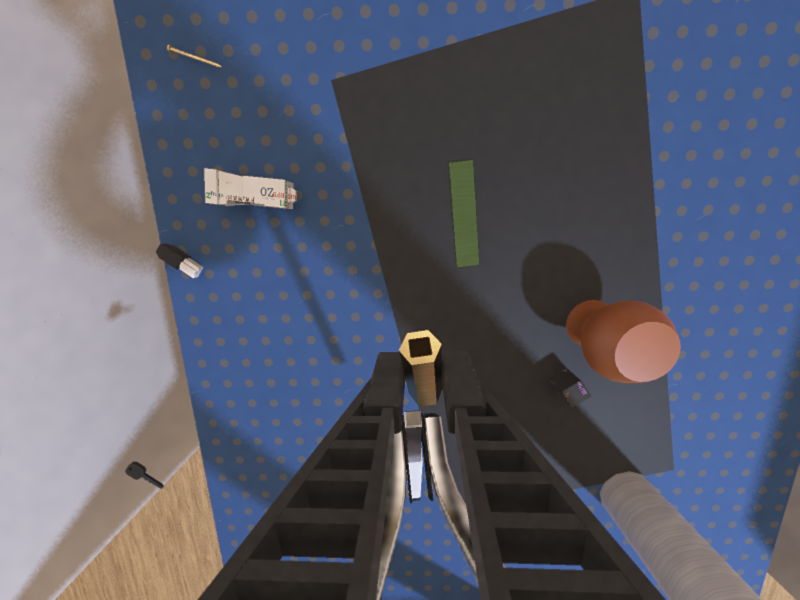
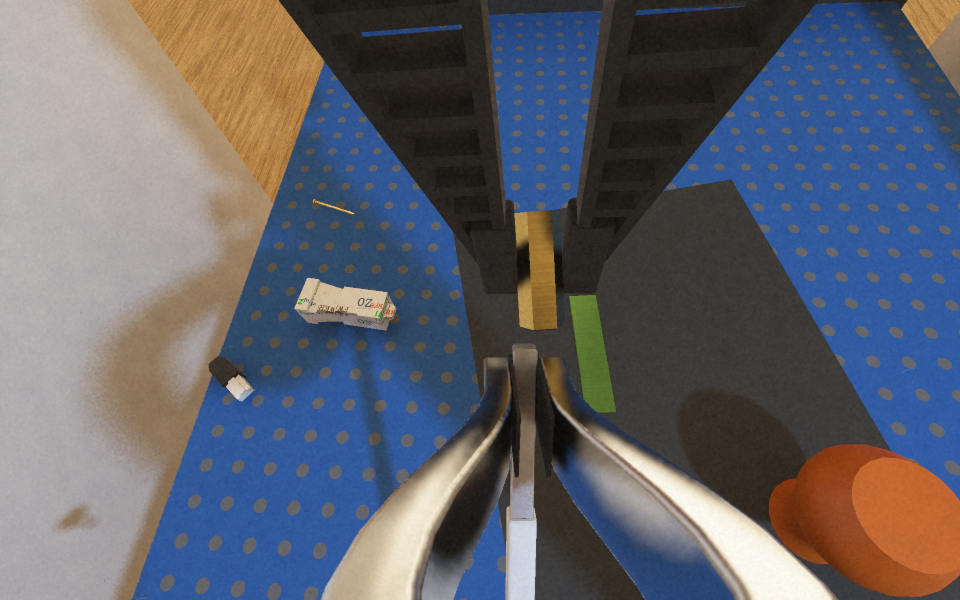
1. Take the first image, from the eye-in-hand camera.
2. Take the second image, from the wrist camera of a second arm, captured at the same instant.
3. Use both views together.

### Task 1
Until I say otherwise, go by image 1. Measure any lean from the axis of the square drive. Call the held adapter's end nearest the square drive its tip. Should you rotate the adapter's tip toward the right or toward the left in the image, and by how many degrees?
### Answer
Toward the left, 4°
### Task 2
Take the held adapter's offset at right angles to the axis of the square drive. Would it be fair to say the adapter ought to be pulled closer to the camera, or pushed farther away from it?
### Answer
pulled
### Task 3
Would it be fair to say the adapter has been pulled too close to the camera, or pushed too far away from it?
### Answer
pushed
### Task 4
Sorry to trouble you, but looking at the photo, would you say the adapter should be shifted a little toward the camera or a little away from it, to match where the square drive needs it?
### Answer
toward
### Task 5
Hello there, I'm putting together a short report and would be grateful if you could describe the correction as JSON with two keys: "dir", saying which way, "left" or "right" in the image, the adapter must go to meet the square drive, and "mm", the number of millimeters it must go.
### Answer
{"dir": "left", "mm": 5}
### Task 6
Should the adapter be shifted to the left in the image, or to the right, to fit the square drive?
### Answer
It should be shifted to the left.
